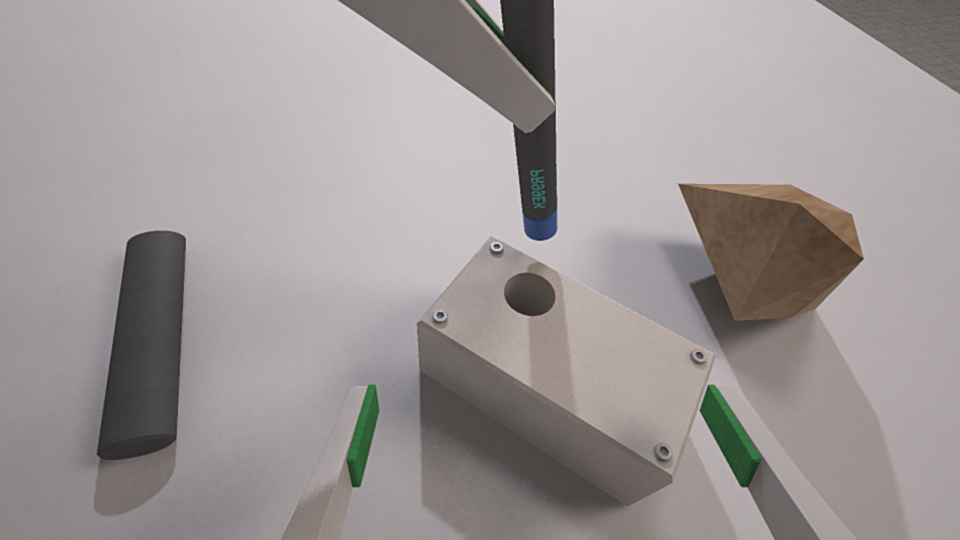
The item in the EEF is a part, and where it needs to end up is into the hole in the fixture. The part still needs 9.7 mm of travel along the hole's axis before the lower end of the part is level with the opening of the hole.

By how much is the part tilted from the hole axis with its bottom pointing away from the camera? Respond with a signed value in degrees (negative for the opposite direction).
4

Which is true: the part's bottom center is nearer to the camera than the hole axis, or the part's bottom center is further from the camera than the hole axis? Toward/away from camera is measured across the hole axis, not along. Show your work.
Bottom at [540, 229], hole at [529, 293]
Gap along the axis ≈ 9.7 mm
Pushed straight in, it lands at [536, 247]
Its miss has a component of 46.4 px further from the camera
Scale that way ≈ 2.19 px/mm
Offset = 46.4 / 2.19 = 21.2 mm
Answer: further

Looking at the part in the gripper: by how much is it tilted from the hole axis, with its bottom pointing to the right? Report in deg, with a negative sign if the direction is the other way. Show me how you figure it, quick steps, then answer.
Bottom at [540, 229]
50 mm back along its center line: [533, 107]
If it were straight, that would be at [575, 106]
The difference has a component of 39.8 px to the left
At about 3.73 px/mm, that's 39.8 / 3.73 = 10.7 mm
Its upper end leans asin(10.7 / 50) = 12° that way, so its bottom points to the right
Answer: 12
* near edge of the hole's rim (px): [523, 314]
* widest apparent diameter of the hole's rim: 52 px
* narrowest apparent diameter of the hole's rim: 42 px
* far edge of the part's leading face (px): [543, 219]
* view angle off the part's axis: 41 degrees
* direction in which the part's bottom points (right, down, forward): [0.15, 0.59, 0.80]
